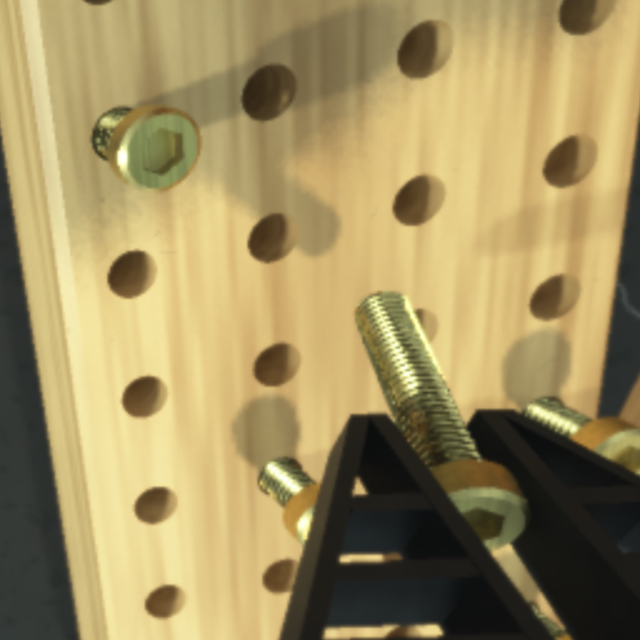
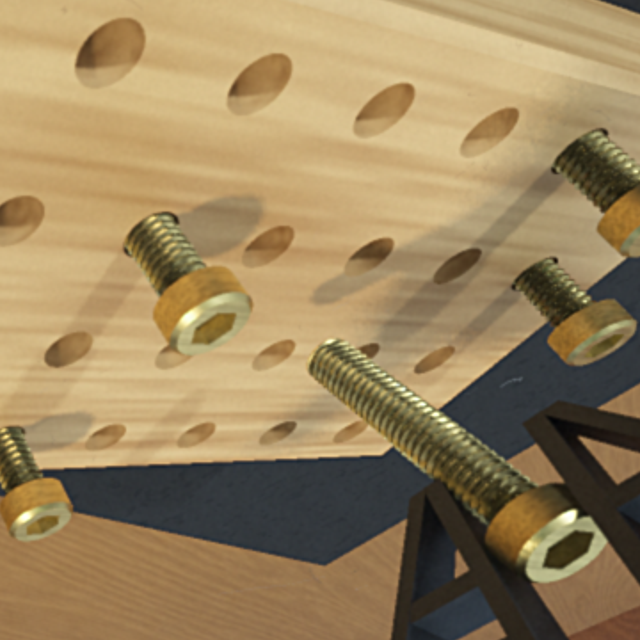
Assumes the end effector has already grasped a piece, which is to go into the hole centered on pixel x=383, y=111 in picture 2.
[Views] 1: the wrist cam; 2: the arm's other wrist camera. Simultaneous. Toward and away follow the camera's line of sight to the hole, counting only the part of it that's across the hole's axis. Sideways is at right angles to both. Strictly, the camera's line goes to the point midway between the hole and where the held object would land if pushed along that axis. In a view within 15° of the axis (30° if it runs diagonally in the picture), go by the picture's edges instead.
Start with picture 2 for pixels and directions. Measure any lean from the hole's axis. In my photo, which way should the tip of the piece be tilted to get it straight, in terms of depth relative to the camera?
Toward the camera
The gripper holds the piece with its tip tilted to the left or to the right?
The tip is tilted to the left.
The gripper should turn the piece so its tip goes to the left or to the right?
So the tip goes to the right.
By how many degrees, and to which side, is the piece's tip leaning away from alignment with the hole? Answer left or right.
12 degrees, left
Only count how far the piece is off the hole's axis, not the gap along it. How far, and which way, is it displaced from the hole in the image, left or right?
20.4 mm left
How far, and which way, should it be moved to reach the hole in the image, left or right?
20.4 mm right
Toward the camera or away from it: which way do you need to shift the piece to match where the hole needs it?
Toward
